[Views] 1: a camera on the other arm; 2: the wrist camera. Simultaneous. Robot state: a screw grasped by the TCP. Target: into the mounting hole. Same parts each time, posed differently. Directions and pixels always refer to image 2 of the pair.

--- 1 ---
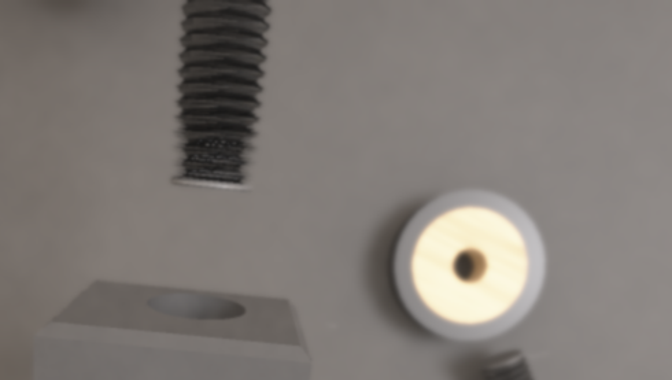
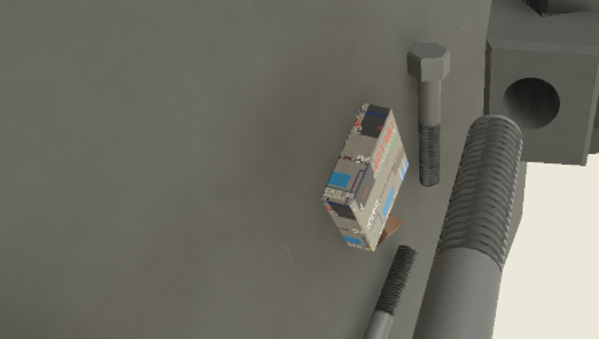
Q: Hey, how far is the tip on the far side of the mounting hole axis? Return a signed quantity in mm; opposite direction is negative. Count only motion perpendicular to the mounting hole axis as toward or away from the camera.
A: -0.3

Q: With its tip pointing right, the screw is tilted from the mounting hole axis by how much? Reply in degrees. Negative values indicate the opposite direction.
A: 3
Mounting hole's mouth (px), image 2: (530, 104)
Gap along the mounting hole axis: 14.9 mm

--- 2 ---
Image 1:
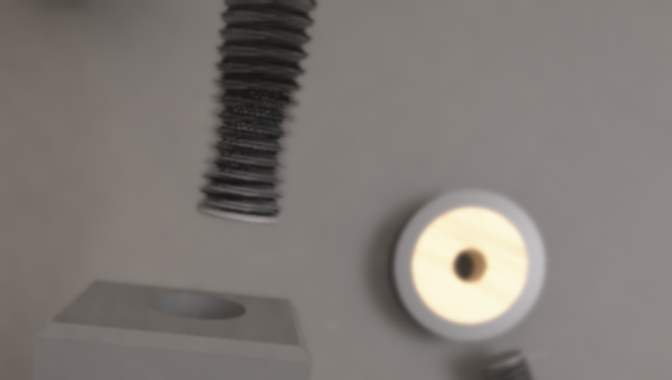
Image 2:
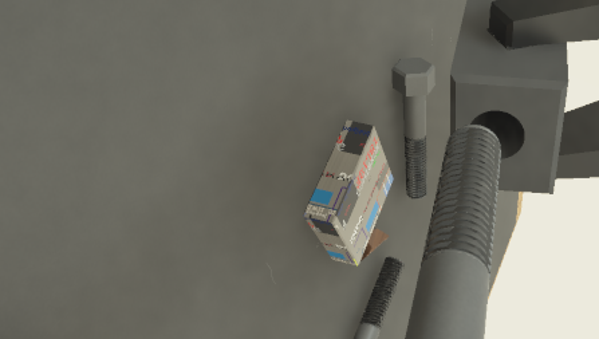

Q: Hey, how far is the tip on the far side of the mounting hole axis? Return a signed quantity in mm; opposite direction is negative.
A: -4.0

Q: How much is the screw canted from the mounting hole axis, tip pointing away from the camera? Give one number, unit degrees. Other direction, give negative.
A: 3

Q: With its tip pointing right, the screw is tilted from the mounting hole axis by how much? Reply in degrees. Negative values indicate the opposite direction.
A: 0
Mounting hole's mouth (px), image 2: (496, 135)
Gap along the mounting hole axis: 11.8 mm
